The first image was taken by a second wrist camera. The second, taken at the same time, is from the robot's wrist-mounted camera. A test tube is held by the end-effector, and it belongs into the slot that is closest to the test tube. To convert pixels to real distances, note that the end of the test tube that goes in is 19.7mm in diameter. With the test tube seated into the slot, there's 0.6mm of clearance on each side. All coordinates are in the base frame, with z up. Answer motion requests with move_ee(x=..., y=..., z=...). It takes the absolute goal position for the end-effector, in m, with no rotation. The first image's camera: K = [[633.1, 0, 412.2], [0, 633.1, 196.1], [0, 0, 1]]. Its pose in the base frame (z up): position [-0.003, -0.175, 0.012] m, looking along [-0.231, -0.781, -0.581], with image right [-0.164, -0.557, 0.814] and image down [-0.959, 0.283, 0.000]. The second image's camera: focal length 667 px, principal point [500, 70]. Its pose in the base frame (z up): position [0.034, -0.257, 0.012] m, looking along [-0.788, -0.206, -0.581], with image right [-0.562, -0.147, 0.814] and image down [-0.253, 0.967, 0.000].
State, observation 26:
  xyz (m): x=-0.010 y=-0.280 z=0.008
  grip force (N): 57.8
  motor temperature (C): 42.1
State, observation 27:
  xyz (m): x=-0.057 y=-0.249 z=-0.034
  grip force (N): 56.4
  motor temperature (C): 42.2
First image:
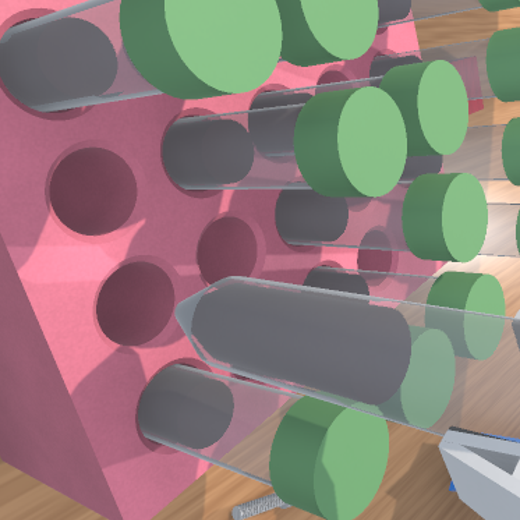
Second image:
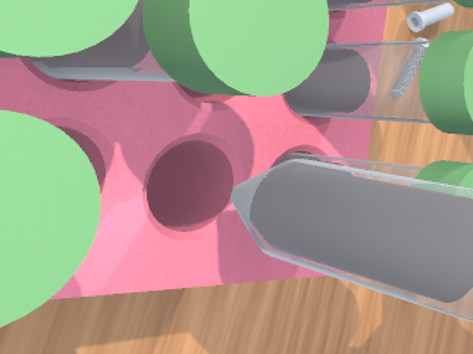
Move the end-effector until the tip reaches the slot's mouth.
move_ee(x=-0.057, y=-0.249, z=-0.052)

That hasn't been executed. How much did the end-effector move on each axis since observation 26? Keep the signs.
x=-0.047 y=0.031 z=-0.042
